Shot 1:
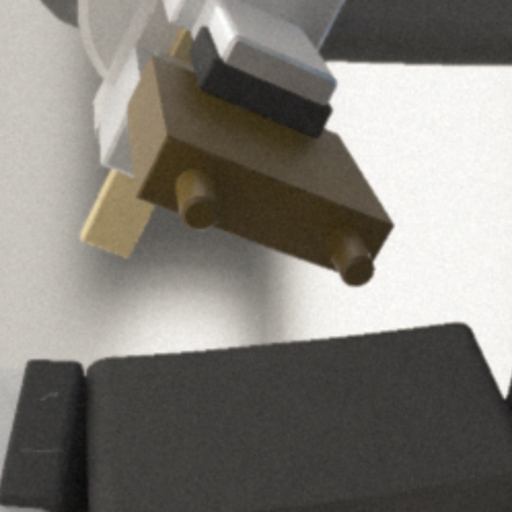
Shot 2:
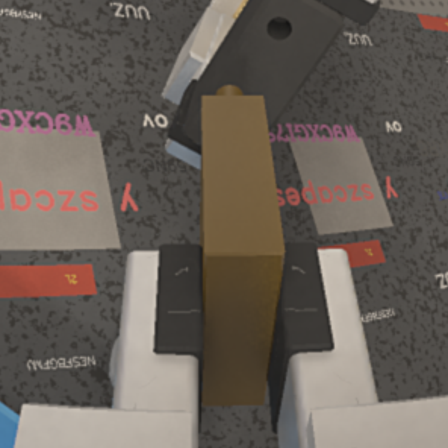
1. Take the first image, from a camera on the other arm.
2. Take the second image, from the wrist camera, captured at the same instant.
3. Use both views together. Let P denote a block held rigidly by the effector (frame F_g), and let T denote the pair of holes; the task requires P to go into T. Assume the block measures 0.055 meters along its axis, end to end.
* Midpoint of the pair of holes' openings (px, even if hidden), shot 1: (271, 373)
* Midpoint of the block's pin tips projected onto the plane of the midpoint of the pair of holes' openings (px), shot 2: (238, 89)
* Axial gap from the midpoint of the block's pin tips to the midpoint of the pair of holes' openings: 27.1 mm
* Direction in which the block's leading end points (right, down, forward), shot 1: [0.14, 0.27, -0.95]
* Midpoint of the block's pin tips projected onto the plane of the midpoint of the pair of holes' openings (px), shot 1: (316, 368)
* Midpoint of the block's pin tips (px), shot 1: (282, 246)
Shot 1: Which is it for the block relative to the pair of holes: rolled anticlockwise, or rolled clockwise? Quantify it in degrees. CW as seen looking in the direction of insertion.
28° anticlockwise
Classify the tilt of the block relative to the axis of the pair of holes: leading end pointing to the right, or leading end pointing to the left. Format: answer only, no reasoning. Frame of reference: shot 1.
Right
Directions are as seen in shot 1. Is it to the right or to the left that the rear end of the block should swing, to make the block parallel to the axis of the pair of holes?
Right
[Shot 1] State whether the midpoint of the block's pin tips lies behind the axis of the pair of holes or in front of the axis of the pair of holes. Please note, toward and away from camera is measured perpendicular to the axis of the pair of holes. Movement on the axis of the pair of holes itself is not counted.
Behind
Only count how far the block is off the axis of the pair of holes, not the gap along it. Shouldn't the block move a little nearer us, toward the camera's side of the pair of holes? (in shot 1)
Yes
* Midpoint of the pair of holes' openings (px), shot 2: (250, 71)
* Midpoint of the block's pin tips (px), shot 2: (227, 147)
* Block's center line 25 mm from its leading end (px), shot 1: (257, 179)
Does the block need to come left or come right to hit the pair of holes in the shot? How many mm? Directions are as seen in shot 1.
Left, 6.0 mm
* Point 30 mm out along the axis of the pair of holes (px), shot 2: (239, 134)
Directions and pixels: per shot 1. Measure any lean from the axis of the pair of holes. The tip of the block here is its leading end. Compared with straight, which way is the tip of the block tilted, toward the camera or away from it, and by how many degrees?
Toward the camera, 10°
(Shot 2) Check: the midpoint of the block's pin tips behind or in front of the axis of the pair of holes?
Behind
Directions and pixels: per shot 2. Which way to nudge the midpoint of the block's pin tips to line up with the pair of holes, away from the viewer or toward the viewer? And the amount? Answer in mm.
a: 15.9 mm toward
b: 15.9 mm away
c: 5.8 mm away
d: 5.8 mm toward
d
